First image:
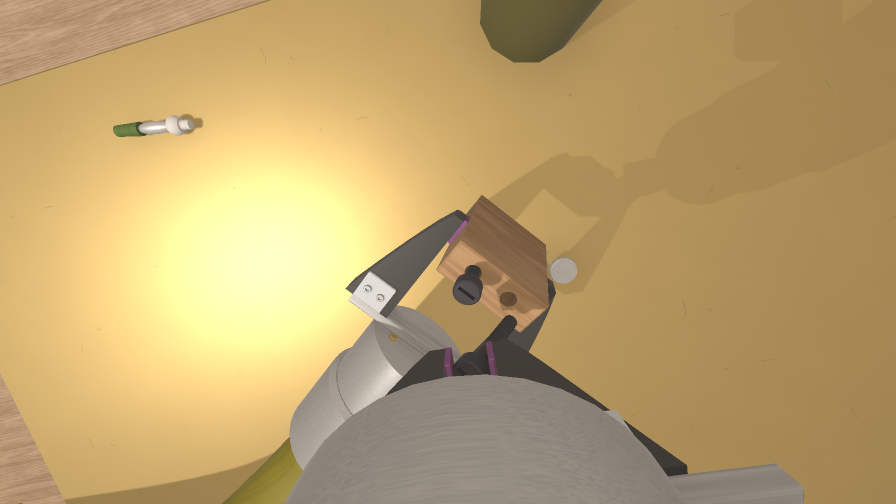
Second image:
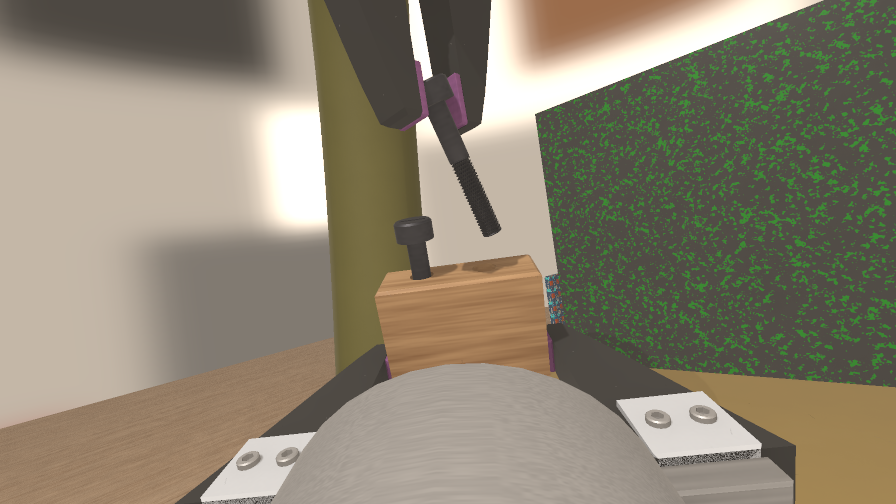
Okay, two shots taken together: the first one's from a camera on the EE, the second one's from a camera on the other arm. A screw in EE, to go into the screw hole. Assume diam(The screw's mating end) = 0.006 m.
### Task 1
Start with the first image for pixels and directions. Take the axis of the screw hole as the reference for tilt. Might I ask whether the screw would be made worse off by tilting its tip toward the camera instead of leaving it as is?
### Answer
No

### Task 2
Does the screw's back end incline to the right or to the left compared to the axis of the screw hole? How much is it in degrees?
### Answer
Left, 15°

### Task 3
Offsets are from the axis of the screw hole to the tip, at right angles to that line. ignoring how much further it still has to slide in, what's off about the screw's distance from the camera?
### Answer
it's too far
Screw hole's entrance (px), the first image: (508, 299)
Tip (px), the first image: (510, 321)
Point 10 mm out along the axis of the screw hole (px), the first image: (506, 311)
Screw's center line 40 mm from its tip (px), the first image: (472, 370)
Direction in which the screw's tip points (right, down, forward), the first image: [0.44, -0.24, 0.86]
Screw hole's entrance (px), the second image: (484, 267)
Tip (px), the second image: (492, 232)
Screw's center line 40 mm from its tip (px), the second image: (432, 99)
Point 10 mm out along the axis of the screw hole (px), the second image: (480, 235)
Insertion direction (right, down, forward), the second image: [0.15, 0.95, 0.27]
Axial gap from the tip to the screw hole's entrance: 11 mm
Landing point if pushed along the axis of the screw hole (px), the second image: (496, 268)
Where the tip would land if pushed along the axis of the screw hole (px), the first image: (511, 307)
